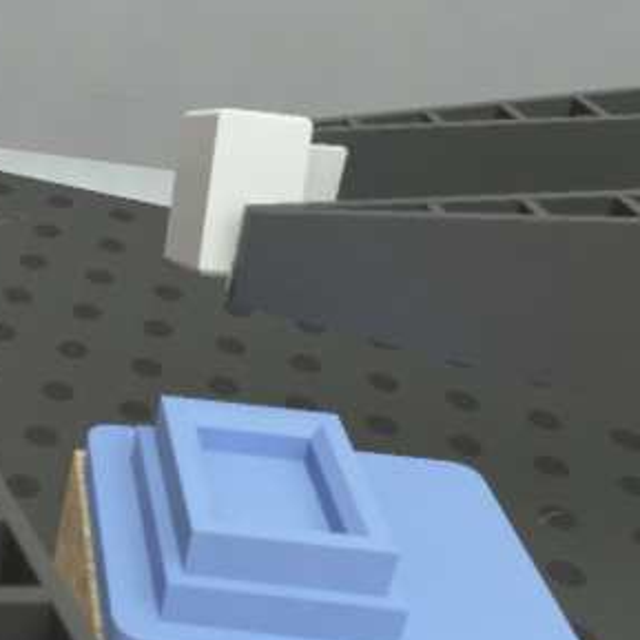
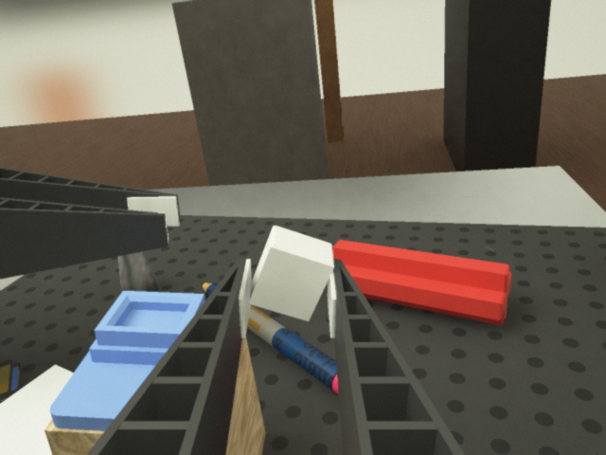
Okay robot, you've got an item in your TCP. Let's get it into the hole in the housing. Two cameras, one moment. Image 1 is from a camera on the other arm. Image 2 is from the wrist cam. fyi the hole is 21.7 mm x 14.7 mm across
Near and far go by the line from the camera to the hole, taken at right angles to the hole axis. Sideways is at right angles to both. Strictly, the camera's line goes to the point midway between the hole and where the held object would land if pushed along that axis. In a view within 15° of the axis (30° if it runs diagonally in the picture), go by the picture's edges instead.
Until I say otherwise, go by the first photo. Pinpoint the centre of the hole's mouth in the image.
(270, 468)

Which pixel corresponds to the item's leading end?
(223, 272)

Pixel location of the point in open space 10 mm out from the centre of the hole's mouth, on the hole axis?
(287, 397)

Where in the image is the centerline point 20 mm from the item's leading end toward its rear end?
(241, 138)

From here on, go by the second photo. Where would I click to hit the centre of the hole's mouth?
(152, 311)

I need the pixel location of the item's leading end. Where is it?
(279, 302)

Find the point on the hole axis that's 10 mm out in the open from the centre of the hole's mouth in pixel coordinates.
(148, 286)

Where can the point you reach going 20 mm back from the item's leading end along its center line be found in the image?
(299, 253)

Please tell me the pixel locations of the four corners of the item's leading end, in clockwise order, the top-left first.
(253, 283), (305, 299), (305, 321), (250, 304)

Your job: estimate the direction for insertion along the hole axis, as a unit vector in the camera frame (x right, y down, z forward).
[0.00, 0.90, 0.43]

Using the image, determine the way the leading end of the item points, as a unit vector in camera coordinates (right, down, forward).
[-0.35, 0.83, 0.44]

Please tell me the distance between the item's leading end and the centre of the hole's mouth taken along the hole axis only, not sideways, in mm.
5.9 mm

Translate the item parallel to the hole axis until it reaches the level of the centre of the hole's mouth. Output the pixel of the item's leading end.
(279, 316)

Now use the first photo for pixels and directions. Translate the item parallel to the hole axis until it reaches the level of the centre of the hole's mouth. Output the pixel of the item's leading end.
(216, 307)

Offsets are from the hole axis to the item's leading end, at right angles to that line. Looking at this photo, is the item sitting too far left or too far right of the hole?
It's sitting too far left.

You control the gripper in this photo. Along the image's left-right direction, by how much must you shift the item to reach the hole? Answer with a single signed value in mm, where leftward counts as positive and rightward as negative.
-11.4 mm

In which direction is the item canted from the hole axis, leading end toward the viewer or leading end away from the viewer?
Toward

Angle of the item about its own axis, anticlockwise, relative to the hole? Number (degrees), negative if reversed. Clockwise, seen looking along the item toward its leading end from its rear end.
4.0

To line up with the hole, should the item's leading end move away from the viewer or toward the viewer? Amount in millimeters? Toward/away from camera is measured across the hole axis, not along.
Toward, 42.2 mm

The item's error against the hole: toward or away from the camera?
Away

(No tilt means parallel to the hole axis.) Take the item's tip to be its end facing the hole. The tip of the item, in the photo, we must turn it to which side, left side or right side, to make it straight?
left

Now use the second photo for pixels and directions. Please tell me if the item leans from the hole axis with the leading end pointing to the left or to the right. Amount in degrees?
Left, 19.2 degrees

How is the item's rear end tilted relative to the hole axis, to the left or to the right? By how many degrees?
Right, 19.2 degrees
